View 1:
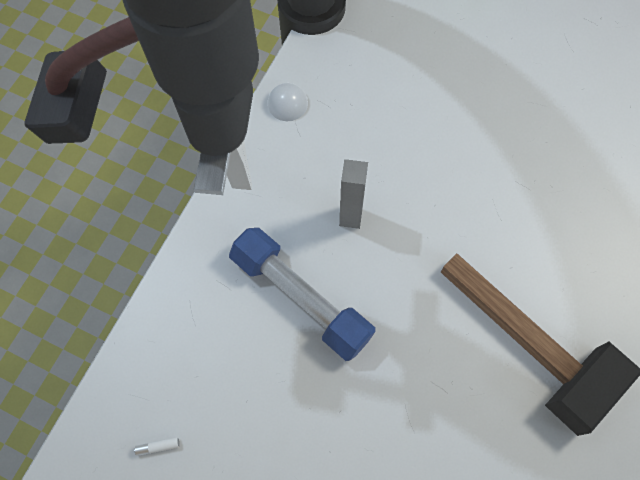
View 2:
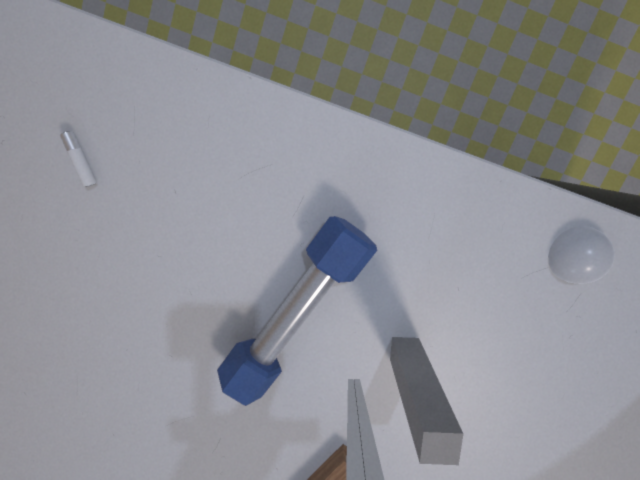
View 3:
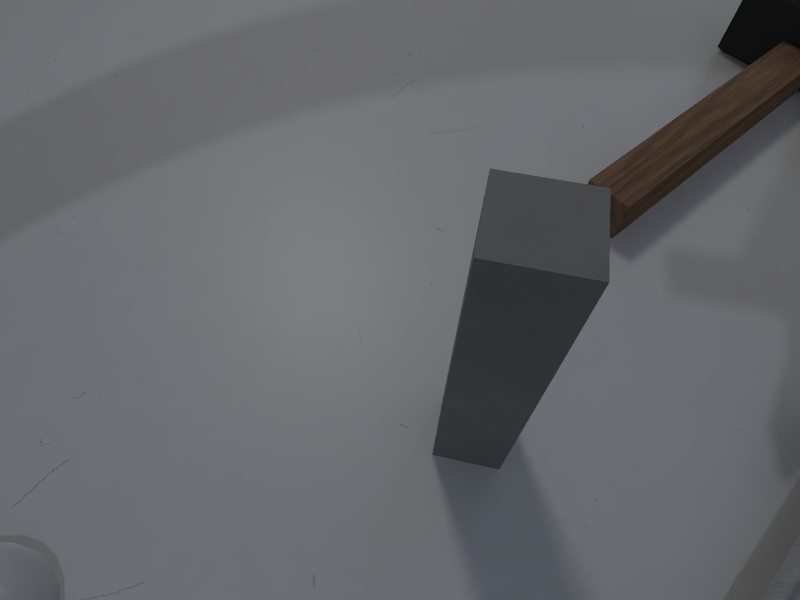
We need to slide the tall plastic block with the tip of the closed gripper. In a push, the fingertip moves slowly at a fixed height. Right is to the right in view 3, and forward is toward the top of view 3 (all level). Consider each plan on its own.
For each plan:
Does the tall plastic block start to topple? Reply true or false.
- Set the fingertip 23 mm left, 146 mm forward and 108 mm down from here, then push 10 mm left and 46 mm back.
true
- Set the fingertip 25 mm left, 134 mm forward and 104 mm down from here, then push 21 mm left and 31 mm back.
true
